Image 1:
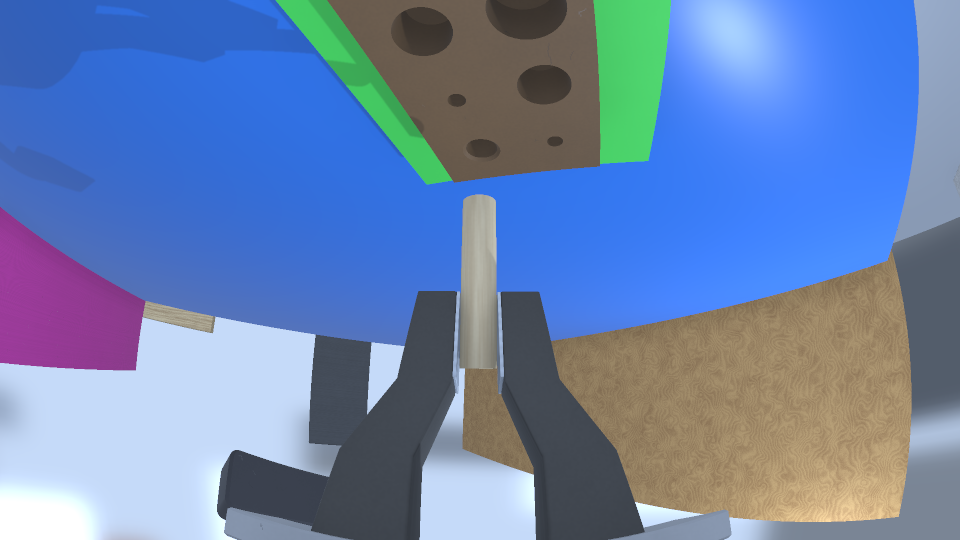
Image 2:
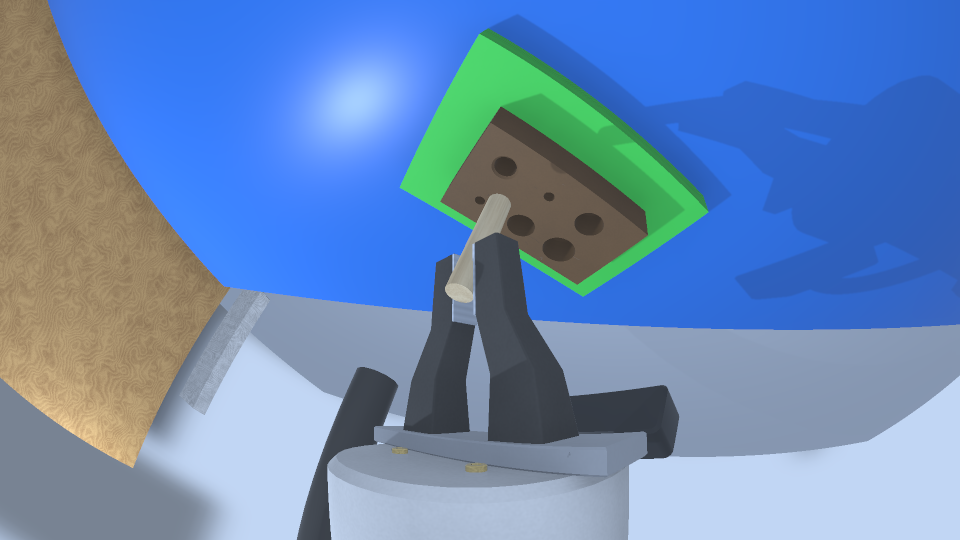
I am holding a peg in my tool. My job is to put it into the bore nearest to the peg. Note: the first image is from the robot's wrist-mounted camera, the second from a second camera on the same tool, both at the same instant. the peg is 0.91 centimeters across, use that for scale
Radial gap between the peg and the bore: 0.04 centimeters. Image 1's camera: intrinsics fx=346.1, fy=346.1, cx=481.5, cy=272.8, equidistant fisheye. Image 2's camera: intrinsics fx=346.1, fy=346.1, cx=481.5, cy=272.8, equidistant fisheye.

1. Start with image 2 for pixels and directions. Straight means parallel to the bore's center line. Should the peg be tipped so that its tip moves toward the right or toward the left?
Its tip should move toward the left.

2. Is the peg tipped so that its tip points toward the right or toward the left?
Its tip points toward the right.

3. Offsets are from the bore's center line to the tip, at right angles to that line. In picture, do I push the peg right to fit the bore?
No

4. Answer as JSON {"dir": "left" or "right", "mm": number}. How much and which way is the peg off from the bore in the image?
{"dir": "right", "mm": 3.1}

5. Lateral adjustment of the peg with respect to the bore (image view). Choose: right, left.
Left

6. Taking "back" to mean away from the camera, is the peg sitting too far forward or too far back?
too far back

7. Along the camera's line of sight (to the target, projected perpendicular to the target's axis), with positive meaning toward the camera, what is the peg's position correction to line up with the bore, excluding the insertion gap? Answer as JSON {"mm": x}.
{"mm": 1.8}
